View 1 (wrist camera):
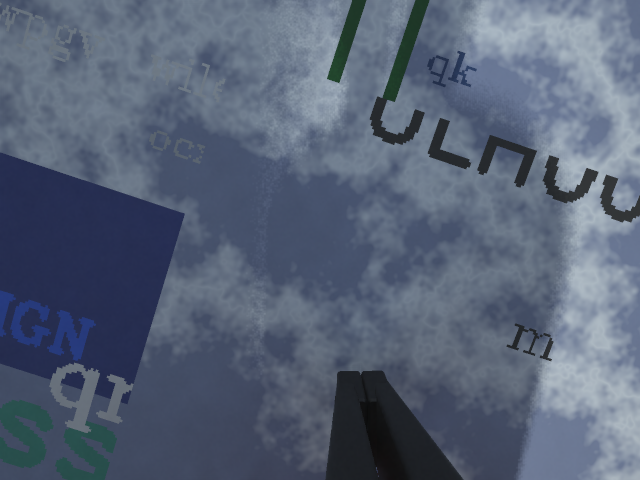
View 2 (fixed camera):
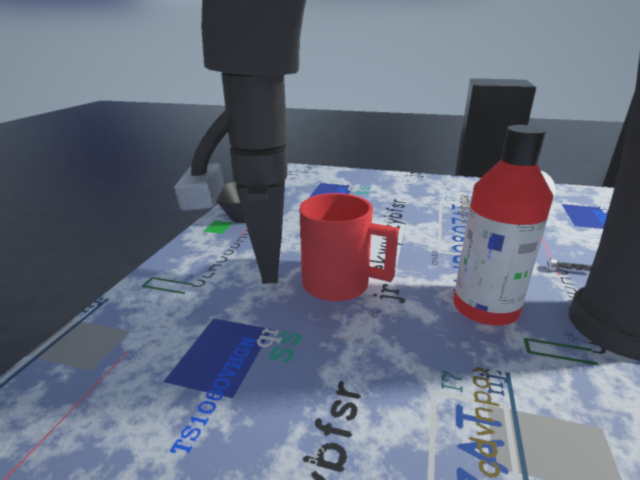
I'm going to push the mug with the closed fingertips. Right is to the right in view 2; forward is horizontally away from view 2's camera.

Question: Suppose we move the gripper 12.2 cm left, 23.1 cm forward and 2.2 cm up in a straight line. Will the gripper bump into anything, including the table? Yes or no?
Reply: Yes
